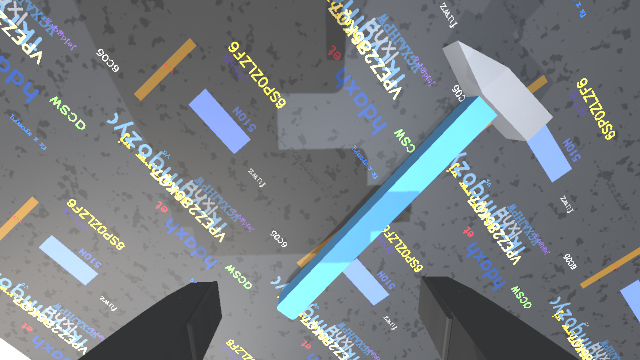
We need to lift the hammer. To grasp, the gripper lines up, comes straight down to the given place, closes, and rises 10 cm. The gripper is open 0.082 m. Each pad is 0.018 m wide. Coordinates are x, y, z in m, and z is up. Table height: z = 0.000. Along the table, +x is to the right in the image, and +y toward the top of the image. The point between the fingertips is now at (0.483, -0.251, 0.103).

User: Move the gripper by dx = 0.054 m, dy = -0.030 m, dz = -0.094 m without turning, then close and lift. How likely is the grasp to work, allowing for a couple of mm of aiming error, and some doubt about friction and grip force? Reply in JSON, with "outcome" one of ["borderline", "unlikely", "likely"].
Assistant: {"outcome": "unlikely"}
